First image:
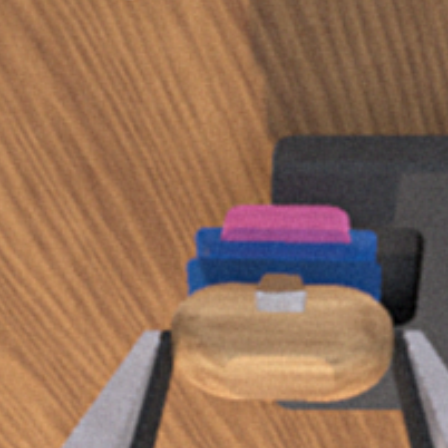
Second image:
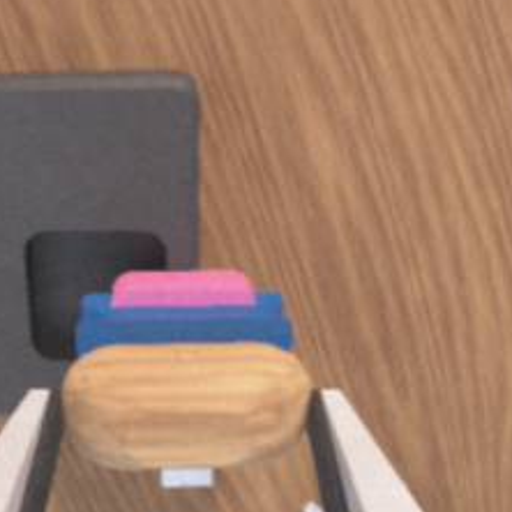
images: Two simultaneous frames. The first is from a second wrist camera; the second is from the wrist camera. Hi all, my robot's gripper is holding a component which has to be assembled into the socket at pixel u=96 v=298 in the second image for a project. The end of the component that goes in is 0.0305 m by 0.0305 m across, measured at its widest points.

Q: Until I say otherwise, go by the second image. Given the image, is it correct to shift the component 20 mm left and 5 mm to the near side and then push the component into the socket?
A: No. Tilt the component's back end 2 deg left, pivoting on its leading end. Then make that move, and guide it straight in.
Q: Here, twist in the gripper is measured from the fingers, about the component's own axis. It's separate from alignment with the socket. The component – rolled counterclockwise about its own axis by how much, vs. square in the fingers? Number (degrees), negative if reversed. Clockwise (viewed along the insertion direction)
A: 0
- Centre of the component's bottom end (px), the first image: (286, 255)
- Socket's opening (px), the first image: (360, 279)
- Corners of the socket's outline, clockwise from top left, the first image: (299, 226), (426, 226), (415, 327), (298, 327)
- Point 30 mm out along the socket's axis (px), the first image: (372, 357)
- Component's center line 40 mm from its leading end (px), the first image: (280, 364)
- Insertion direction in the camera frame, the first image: [0.00, -0.48, 0.88]
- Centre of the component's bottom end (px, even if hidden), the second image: (181, 331)
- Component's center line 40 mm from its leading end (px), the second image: (188, 426)
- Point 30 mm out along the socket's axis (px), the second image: (79, 360)
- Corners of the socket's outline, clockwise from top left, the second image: (22, 231), (166, 231), (168, 361), (32, 360)
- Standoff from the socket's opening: 1 mm
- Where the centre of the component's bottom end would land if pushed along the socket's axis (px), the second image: (181, 330)
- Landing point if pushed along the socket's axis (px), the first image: (286, 253)
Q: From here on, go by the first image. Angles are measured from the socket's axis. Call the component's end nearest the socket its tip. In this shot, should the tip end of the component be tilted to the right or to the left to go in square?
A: It should be tilted to the left.
